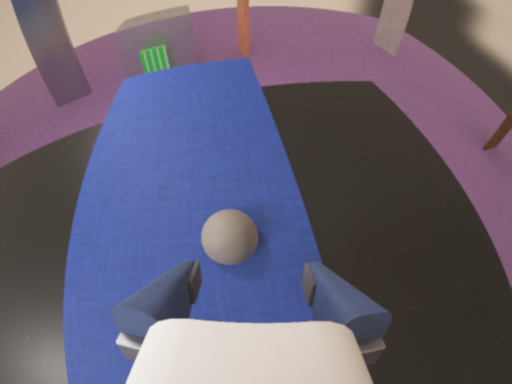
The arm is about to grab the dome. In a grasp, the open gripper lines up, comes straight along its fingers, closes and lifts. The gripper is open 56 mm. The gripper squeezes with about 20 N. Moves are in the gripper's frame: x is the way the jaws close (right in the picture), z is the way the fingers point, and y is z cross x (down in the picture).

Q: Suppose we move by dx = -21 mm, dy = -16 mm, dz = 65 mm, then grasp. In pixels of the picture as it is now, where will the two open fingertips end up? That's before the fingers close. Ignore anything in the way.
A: (191, 203) and (262, 205)

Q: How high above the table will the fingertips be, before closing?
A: 31 mm

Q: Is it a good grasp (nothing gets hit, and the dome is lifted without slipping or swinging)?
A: No

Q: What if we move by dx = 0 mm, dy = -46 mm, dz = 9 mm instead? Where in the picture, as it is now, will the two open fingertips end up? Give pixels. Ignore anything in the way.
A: (198, 185) and (308, 187)

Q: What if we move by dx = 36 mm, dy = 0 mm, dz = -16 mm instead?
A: (267, 293) and (372, 286)

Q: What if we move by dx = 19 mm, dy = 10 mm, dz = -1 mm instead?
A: (236, 287) and (332, 285)

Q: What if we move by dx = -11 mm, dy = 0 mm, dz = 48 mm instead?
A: (199, 232) and (275, 234)

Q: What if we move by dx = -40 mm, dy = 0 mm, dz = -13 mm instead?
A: (127, 277) and (226, 288)

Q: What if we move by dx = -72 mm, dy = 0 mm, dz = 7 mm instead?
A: (101, 253) and (177, 262)

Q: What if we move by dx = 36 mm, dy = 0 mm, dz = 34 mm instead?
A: (263, 243) and (342, 242)

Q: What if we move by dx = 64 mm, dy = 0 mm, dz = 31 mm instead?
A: (305, 245) and (377, 242)
